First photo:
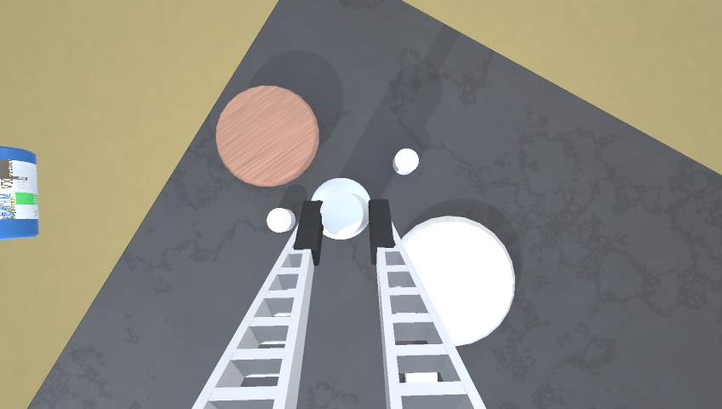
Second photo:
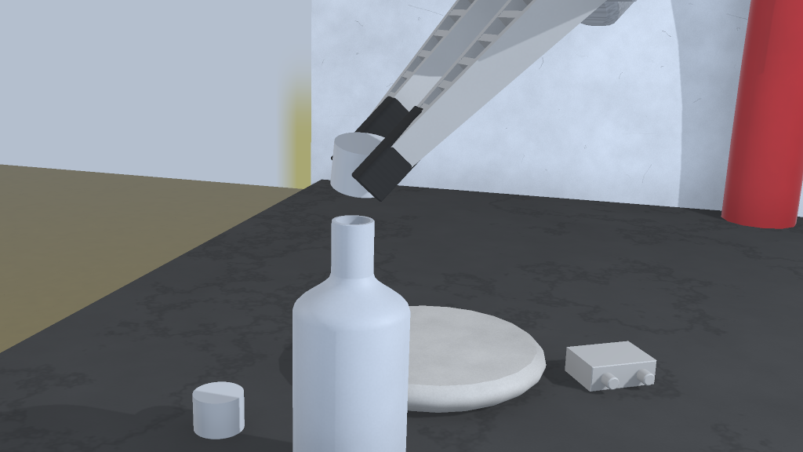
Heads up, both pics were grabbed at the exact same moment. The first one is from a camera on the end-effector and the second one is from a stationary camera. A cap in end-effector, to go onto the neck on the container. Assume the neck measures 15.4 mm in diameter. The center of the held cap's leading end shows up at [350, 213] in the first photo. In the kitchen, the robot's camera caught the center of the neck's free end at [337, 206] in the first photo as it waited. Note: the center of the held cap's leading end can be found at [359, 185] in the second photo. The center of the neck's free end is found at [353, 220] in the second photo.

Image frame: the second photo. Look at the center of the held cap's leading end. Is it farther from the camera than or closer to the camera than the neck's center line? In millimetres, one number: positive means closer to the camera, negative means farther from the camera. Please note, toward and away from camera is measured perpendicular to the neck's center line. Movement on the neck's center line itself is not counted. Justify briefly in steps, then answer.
Leading end at [359, 185], neck at [353, 220]
Gap along the axis ≈ 10.8 mm
Pushed straight on, it lands at [359, 214]
Its miss has a component of 5.7 px farther from the camera
Scale that way ≈ 0.65 px/mm
Offset = 5.7 / 0.65 = 8.8 mm
Final answer: -8.8

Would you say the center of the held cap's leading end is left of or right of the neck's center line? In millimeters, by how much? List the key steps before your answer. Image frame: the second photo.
Leading end at [359, 185], neck at [353, 220]
Gap along the axis ≈ 10.8 mm
Pushed straight on, it lands at [359, 214]
Its miss has a component of 6.3 px right
Scale that way ≈ 2.76 px/mm
Offset = 6.3 / 2.76 = 2.3 mm
Final answer: 2.3 mm right

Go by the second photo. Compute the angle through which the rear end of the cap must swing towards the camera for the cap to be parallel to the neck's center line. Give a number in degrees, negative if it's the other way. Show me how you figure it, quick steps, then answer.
If it were straight, the cap would be seen about 78° from end-on
It's seen about 66° from end-on
Its rear end leans 78 - 66 = 12° closer to the camera, so its leading end points farther from the camera
Final answer: -12

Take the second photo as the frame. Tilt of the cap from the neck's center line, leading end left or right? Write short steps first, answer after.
Leading end at [359, 185]
10 mm back along its center line: [362, 160]
If it were straight, that would be at [360, 158]
The difference has a component of 2.4 px right
At about 2.77 px/mm, that's 2.4 / 2.77 = 0.9 mm
Its rear end leans asin(0.9 / 10) = 5° that way, so its leading end points left
Final answer: Left

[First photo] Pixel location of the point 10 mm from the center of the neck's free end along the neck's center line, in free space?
[335, 205]

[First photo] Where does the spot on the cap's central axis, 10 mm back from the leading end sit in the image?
[344, 213]

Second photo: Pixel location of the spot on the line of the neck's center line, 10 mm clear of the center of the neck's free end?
[353, 192]

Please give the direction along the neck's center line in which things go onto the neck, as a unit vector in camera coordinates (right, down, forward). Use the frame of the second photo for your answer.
[-0.03, 0.97, 0.24]

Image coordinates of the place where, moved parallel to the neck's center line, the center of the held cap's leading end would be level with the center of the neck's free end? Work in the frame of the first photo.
[350, 213]

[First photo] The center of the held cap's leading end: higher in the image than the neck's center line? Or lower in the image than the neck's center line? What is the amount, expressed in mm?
4.1 mm lower

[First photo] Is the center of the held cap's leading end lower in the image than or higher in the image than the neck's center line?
Lower
